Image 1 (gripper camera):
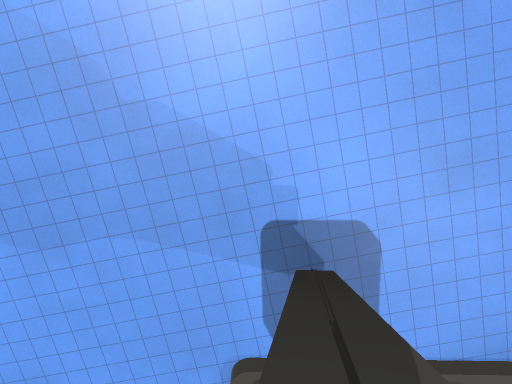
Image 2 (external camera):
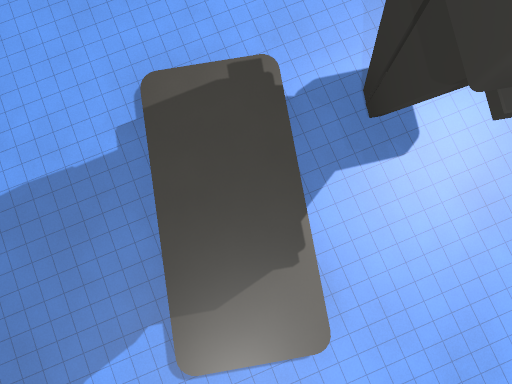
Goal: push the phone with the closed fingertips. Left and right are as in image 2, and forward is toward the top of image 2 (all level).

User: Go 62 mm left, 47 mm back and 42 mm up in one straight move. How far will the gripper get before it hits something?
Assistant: All the way
